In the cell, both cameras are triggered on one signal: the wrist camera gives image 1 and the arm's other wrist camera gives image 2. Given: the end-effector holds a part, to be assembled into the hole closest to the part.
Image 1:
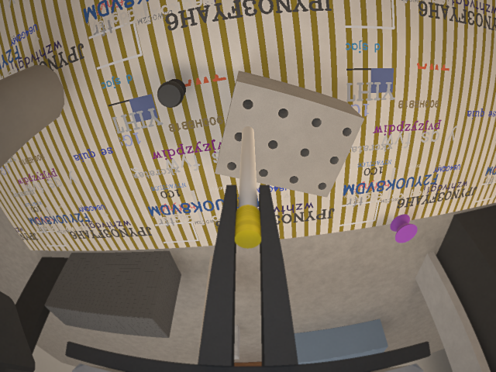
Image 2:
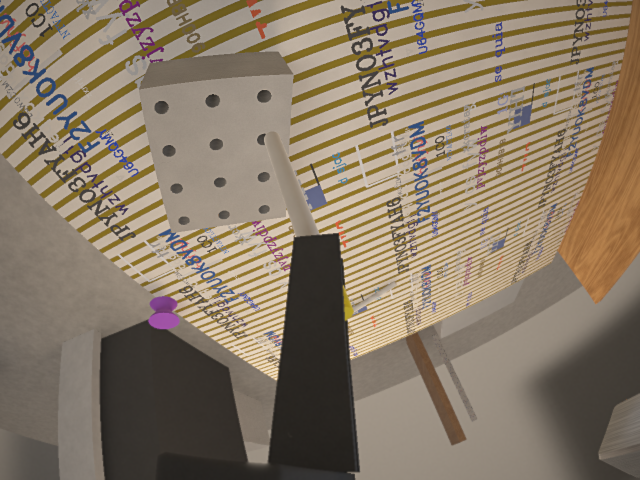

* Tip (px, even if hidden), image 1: (247, 131)
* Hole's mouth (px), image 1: (247, 104)
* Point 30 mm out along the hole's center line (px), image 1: (247, 116)
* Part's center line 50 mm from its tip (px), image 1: (247, 167)
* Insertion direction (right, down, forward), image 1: [0.00, -0.57, 0.82]
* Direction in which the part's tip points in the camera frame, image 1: [0.00, -0.56, 0.83]
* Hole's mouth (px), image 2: (264, 96)
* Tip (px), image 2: (271, 137)
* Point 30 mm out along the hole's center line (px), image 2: (272, 118)
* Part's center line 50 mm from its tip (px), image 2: (295, 202)
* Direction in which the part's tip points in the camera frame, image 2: [-0.29, -0.72, 0.63]
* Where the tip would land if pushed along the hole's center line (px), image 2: (257, 98)
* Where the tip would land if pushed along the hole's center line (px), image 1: (248, 109)
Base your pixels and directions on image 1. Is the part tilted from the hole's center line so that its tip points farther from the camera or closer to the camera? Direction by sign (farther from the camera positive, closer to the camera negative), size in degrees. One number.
0
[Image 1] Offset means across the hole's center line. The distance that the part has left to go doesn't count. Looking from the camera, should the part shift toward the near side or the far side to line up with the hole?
Near side
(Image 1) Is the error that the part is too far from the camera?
Yes
